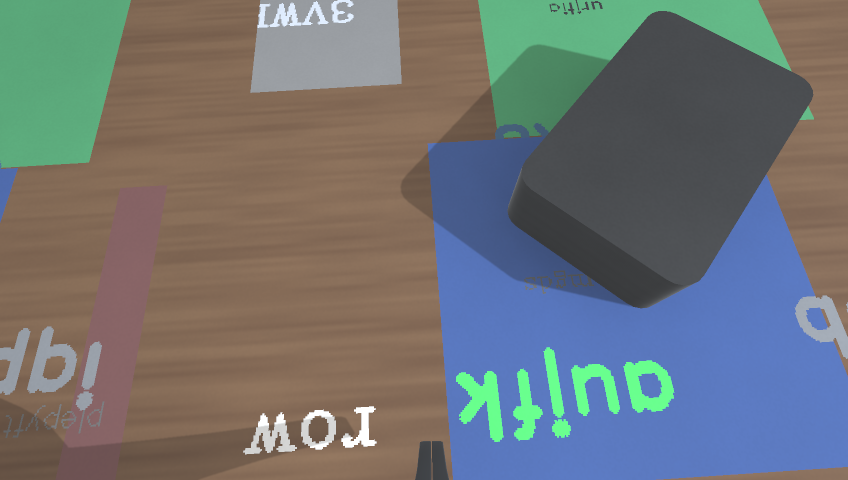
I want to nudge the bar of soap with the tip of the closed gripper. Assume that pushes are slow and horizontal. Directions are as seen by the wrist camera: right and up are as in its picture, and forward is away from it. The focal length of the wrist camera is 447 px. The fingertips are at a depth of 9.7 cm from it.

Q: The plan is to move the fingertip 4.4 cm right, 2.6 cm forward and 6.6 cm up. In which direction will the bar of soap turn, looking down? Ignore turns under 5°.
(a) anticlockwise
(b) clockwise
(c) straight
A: b

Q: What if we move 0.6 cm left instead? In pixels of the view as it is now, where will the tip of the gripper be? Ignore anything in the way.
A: (405, 448)

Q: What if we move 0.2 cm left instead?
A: (424, 448)

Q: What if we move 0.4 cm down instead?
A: (431, 466)
